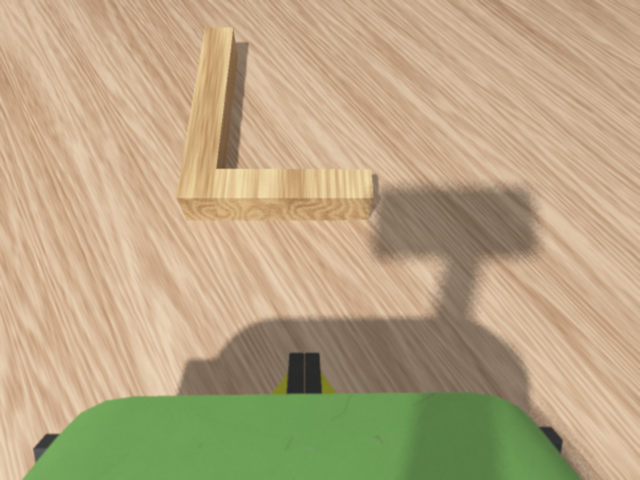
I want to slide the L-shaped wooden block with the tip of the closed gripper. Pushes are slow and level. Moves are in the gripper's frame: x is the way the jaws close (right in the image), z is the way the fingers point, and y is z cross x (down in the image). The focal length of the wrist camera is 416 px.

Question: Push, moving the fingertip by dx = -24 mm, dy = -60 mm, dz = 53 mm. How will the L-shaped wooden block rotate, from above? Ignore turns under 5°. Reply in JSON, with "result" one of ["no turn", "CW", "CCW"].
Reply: {"result": "no turn"}

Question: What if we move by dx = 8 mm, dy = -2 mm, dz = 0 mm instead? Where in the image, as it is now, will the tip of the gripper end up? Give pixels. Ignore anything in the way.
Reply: (326, 356)

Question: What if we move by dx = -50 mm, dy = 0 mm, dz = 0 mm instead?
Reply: (168, 363)

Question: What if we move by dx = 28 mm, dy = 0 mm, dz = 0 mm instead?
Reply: (377, 360)

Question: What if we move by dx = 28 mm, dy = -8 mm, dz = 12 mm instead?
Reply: (374, 326)

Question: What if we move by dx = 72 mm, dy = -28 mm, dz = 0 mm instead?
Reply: (500, 289)
